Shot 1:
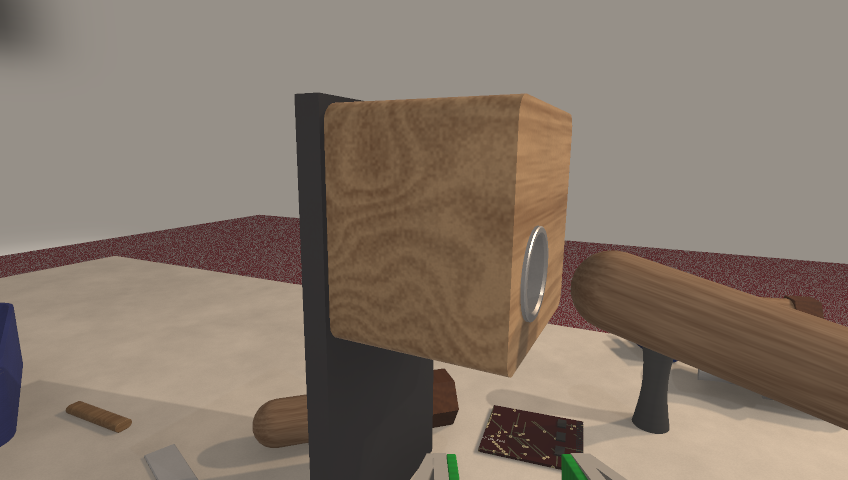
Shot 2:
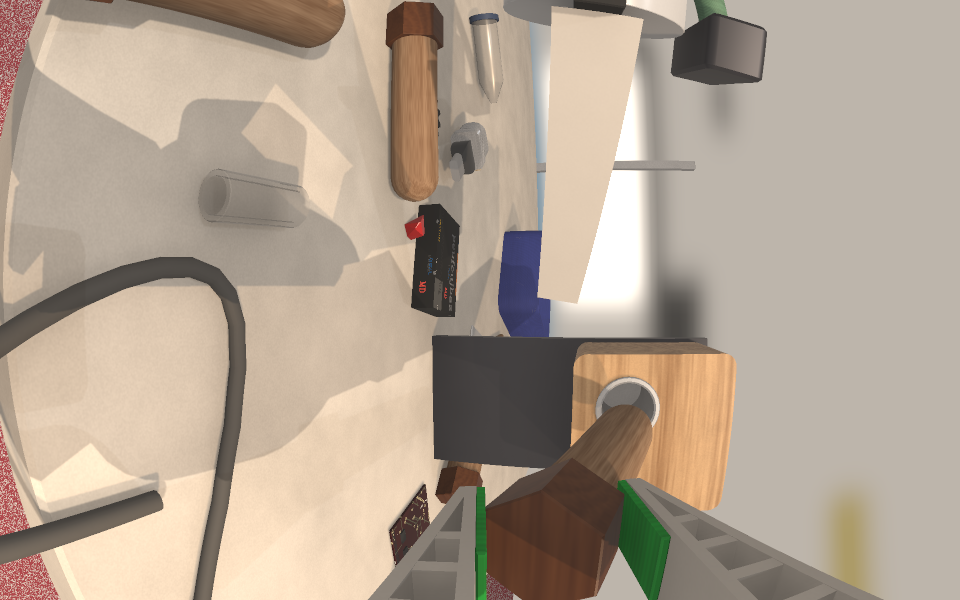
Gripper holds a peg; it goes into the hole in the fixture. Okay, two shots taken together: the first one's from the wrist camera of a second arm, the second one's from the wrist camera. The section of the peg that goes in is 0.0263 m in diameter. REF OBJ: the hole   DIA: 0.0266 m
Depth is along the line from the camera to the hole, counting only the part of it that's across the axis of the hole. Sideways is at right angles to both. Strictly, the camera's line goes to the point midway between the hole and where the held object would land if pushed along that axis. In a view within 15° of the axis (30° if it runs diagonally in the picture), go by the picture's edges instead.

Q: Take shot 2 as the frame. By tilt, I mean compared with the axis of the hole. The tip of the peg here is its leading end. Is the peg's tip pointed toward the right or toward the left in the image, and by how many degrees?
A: Toward the right, 13°

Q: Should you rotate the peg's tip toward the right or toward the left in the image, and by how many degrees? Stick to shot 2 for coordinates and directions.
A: Toward the left, 13°

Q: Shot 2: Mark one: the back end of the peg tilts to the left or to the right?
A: left

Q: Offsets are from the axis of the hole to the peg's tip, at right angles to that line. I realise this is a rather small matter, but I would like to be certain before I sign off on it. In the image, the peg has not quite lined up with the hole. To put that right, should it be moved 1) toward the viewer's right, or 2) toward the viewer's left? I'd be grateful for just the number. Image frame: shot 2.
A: 1

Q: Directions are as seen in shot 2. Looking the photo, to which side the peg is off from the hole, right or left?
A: Left

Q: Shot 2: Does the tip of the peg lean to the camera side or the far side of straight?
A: It leans to the far side, by 6°.

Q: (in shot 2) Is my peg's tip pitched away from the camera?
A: Yes.

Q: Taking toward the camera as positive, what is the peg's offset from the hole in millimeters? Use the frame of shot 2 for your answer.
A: -4.8 mm

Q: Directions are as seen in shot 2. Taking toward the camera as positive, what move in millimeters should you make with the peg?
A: 4.8 mm
